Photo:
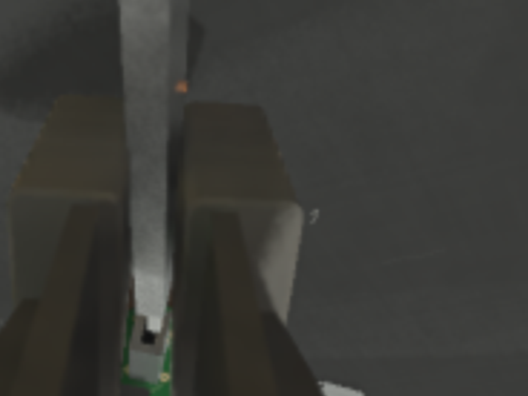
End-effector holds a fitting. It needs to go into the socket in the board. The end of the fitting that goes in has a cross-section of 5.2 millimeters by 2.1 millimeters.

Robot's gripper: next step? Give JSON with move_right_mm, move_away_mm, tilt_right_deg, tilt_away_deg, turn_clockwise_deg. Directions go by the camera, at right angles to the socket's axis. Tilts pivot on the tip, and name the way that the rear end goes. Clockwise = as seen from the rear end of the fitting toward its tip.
{"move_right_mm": -1.1, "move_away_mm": 1.1, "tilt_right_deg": 2, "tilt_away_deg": 2, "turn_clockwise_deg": 1}
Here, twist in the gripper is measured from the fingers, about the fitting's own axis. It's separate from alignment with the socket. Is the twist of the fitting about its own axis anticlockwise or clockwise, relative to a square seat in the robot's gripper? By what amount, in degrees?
9 degrees clockwise
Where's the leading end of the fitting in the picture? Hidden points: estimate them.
[157, 318]
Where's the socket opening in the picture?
[150, 330]
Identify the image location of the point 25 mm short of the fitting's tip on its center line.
[157, 245]
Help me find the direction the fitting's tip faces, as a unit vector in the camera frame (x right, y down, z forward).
[-0.01, 0.53, 0.85]
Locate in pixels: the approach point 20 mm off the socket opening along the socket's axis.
[153, 276]
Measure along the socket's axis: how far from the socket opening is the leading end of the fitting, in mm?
7.3 mm
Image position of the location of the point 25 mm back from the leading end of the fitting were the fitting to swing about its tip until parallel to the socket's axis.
[162, 240]
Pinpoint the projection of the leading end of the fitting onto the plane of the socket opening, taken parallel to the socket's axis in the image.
[155, 336]
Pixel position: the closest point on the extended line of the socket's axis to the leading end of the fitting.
[151, 312]
